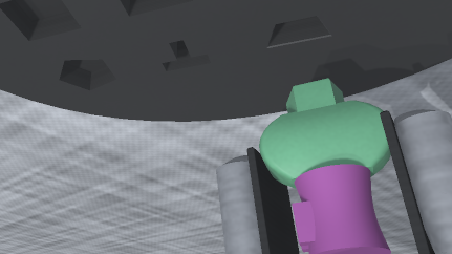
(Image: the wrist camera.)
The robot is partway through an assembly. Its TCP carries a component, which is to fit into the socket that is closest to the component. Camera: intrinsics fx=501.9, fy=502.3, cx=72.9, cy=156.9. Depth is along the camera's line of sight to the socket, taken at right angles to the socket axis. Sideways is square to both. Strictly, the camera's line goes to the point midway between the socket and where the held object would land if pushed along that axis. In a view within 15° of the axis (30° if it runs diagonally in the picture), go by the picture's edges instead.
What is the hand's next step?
Tilt the component's back end 4° left, pivoting on its tip. Move the component 1.2 mm left and 2.9 mm towards the camera. Then guide it straight in.
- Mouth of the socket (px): [297, 31]
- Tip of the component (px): [311, 89]
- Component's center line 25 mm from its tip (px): [340, 219]
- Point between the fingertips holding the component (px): [326, 148]
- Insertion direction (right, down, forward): [0.08, -0.92, 0.40]
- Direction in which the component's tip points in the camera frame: [0.01, -0.91, 0.42]
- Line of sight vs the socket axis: 54°
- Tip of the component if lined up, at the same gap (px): [303, 82]
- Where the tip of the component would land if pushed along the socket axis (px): [305, 39]
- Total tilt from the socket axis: 4°
